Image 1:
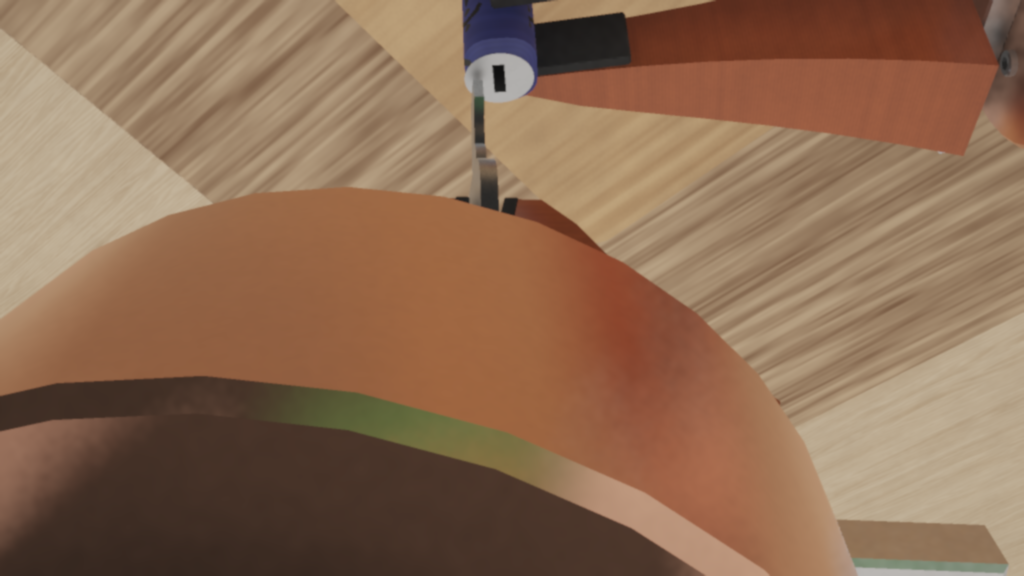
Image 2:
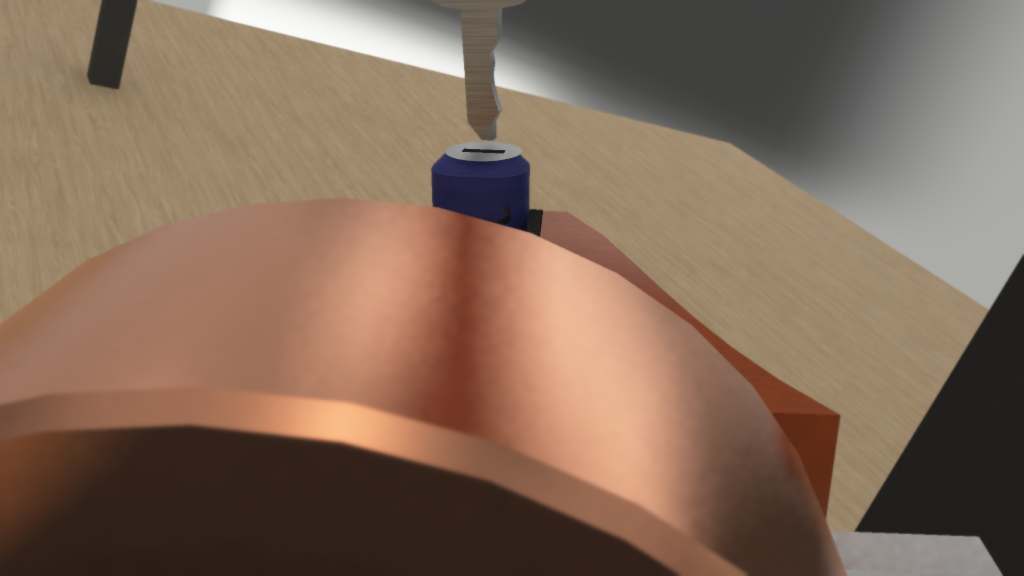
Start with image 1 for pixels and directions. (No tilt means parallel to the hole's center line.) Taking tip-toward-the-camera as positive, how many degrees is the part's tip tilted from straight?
2.9 degrees

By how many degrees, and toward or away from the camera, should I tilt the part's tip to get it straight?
2.9 degrees, away from the camera.

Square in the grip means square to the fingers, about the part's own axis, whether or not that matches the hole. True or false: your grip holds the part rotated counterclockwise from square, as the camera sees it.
False

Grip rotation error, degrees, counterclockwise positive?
-10.2°

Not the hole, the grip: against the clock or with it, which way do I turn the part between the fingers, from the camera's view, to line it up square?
against

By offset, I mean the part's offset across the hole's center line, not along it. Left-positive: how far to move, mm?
-4.0 mm

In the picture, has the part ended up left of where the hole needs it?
Yes

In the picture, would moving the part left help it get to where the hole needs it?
No

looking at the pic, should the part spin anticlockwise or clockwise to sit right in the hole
anticlockwise

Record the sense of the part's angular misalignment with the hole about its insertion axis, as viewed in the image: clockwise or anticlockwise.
clockwise
